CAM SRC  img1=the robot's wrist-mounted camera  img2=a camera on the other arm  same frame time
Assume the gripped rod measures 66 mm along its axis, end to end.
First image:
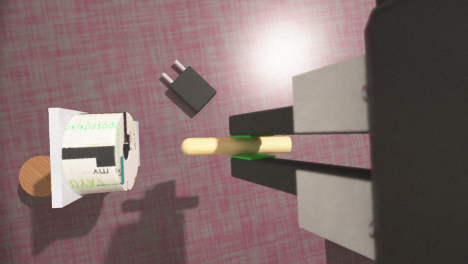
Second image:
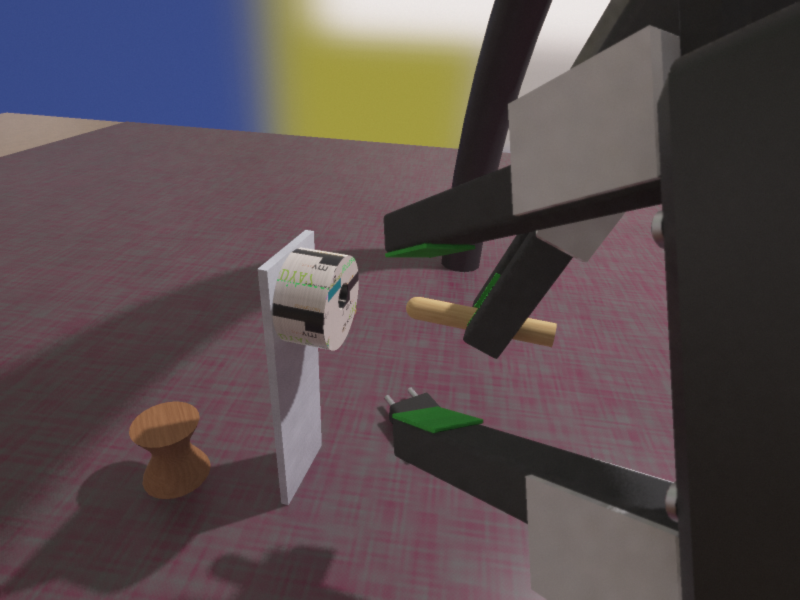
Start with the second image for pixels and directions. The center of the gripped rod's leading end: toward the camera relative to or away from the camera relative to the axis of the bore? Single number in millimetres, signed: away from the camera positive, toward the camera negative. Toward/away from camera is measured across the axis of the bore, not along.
-0.5
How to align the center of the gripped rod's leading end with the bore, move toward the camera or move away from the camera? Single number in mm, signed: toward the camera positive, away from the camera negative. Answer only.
-0.5
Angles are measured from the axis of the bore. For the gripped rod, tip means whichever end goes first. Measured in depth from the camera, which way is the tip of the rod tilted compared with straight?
Away from the camera
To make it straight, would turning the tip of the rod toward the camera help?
Yes
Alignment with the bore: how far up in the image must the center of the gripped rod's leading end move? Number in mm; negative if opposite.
-0.7
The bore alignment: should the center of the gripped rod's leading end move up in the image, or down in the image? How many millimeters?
0.7 mm down
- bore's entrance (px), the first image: [126, 149]
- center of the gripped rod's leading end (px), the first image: [181, 147]
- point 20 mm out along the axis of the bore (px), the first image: [162, 147]
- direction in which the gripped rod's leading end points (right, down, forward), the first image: [-0.99, 0.01, -0.14]
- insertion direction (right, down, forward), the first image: [-0.99, 0.04, -0.14]
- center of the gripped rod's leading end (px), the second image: [406, 305]
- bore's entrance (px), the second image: [343, 295]
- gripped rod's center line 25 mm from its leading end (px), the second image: [460, 316]
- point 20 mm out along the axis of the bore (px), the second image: [383, 303]
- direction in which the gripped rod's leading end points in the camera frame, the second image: [-0.95, -0.19, 0.23]
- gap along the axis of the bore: 30.9 mm
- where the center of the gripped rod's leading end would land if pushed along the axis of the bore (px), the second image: [343, 294]
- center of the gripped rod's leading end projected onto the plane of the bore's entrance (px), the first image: [126, 149]
